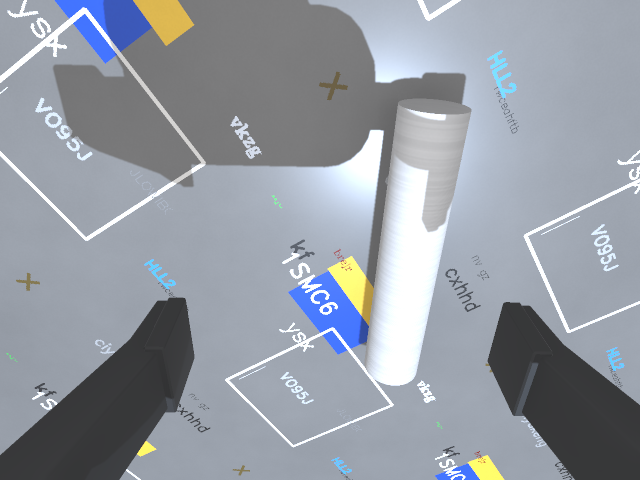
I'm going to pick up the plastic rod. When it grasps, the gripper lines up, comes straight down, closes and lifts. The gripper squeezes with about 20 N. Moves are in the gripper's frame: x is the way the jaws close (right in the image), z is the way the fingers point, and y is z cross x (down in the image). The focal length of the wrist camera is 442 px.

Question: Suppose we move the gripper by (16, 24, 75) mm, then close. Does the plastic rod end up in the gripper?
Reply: Yes.

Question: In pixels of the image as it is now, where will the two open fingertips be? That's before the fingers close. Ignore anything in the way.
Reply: (268, 267) and (463, 270)
